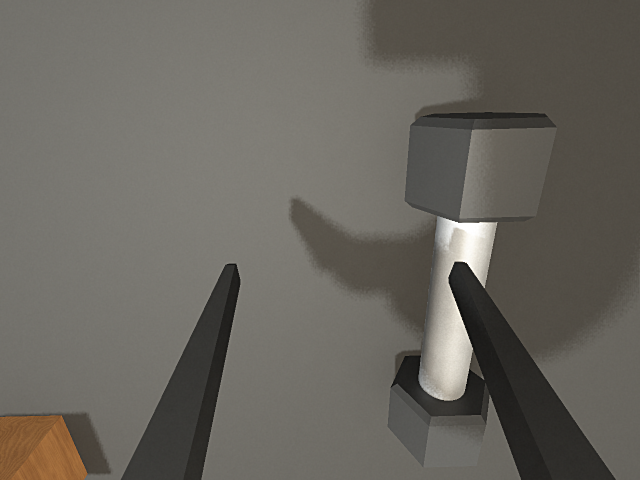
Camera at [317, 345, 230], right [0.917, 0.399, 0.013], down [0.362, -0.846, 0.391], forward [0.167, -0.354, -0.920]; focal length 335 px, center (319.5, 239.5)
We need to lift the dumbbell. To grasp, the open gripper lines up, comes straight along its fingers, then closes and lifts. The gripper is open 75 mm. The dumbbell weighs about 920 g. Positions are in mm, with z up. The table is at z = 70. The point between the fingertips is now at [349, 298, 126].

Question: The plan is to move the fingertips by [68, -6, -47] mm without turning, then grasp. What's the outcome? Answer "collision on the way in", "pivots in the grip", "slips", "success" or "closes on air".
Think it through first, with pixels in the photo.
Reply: Open fingertips: [379, 283] and [522, 281]
Their height above the table: 9 mm
Way in: clear.
The fingers overlap it by 30 mm from their tips.
Width at the pads: 23 mm
Once gripped, the pads press on it head-on.
Weight: about 920 g
Center of mass: [453, 304]
The pads can hold that.
Answer: success
